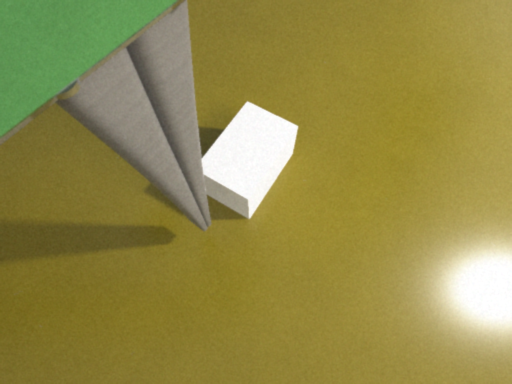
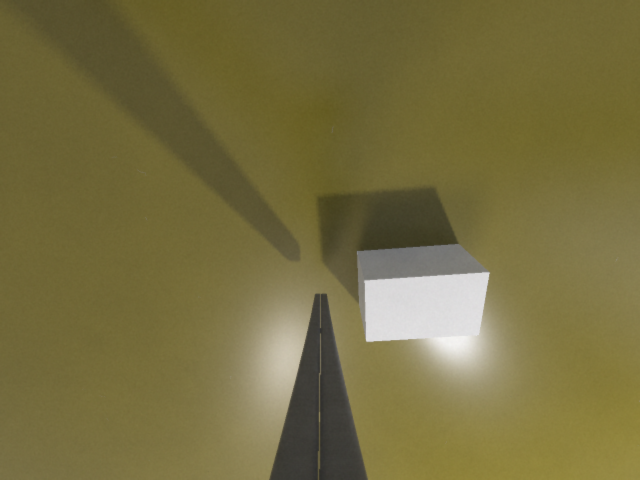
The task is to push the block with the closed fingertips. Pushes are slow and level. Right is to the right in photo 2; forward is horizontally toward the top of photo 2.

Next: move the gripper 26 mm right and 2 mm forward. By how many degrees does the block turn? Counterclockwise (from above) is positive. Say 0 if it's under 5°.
0

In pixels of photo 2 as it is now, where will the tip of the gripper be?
(371, 297)

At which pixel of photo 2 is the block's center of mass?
(414, 290)

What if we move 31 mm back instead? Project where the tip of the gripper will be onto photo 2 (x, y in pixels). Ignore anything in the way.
(320, 347)
